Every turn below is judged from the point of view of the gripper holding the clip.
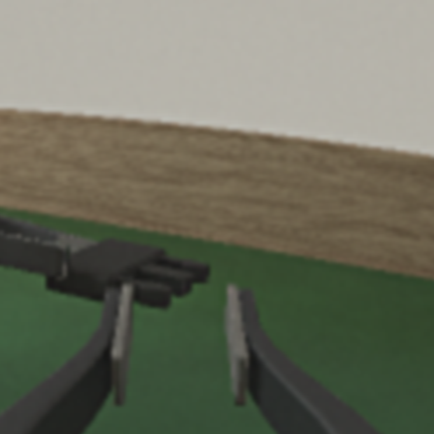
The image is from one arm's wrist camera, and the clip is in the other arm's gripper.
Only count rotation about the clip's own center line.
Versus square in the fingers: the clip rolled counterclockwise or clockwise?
Clockwise

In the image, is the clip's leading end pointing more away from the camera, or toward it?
Toward
